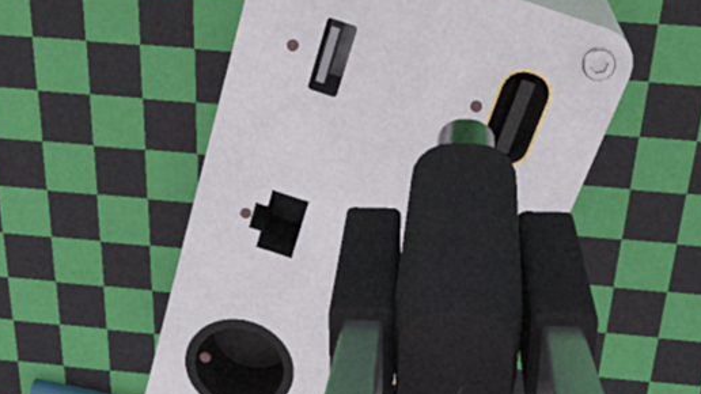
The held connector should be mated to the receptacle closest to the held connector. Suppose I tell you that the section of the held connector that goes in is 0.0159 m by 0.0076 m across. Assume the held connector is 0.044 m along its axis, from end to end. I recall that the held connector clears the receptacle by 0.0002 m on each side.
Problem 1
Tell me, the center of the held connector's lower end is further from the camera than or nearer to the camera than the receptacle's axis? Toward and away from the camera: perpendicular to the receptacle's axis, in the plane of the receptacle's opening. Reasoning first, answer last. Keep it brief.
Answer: Tip at [464, 171], receptacle at [514, 118]
Gap along the axis ≈ 34.0 mm
Pushed straight in, it lands at [468, 97]
Its miss has a component of 22.5 px nearer to the camera
Scale that way ≈ 5.85 px/mm
Offset = 22.5 / 5.85 = 3.8 mm
So: nearer
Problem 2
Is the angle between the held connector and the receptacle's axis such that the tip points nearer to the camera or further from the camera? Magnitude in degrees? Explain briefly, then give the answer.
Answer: If it were straight, the held connector would be seen about 21° from end-on
It's seen about 28° from end-on
Its rear end leans 28 - 21 = 7° further from the camera, so its tip points nearer to the camera
So: nearer, 7°
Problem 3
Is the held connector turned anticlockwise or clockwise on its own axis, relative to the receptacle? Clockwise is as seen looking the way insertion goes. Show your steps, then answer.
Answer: Across its tip, its midline runs from [436, 170] to [492, 172]
Matched to the receptacle, that would run from [437, 163] to [490, 179]
So it's rolled about 17° anticlockwise
So: anticlockwise
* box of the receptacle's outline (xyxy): [482, 71, 548, 164]
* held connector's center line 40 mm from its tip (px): [455, 356]
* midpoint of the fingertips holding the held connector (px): [457, 250]
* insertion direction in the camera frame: [0.11, -0.43, 0.89]
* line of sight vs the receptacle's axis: 18°
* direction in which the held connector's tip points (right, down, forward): [0.11, -0.55, 0.83]
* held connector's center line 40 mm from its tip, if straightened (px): [455, 312]
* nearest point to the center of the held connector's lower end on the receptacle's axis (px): [520, 196]
